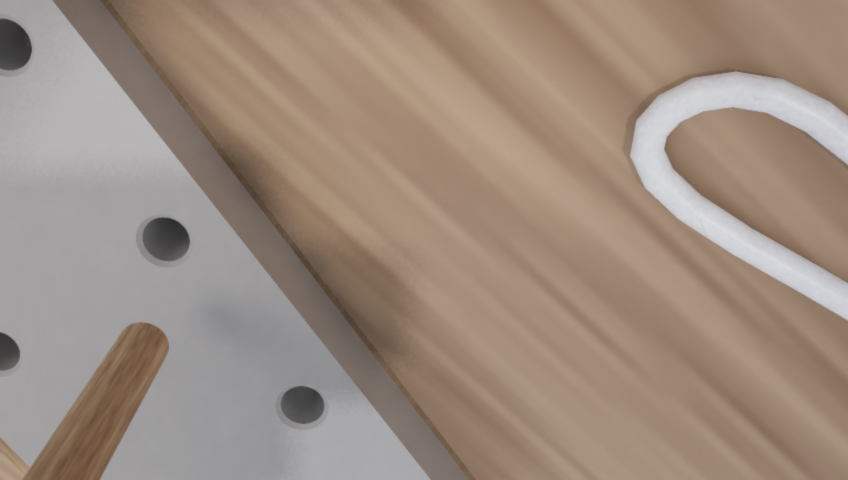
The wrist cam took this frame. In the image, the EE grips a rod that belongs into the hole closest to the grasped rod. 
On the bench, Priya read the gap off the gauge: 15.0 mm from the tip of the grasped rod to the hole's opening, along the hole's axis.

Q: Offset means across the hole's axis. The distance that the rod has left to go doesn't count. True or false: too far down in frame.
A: True

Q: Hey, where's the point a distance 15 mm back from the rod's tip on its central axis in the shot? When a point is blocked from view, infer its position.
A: [109, 402]

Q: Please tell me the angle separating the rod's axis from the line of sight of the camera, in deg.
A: 33

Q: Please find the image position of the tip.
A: [144, 344]

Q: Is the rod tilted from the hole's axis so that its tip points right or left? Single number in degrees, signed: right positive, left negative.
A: -1

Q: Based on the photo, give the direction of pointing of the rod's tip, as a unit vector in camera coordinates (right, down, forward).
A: [-0.01, -0.36, 0.93]

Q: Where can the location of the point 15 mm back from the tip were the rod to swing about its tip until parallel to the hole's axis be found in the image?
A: [106, 402]

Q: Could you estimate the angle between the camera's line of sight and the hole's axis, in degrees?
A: 27

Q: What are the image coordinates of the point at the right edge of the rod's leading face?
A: [168, 344]

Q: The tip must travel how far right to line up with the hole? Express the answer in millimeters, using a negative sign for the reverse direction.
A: -0.3

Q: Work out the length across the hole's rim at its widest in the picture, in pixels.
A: 49

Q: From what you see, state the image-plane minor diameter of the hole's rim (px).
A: 43

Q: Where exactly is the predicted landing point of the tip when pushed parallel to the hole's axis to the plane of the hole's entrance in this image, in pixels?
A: [173, 298]

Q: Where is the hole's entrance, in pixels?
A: [164, 241]
